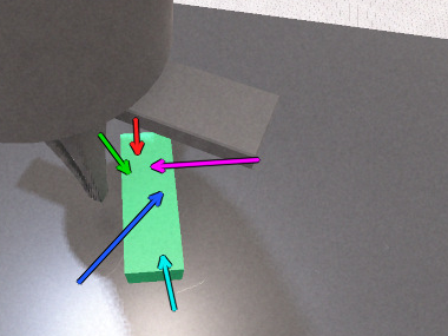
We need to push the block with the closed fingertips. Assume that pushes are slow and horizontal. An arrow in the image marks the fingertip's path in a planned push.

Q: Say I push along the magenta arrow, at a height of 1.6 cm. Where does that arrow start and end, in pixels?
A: From (257, 159) to (153, 166)

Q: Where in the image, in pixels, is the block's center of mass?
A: (150, 204)

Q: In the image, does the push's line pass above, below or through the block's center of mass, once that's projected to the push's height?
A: Above it

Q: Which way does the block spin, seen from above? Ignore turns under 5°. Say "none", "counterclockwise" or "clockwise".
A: counterclockwise
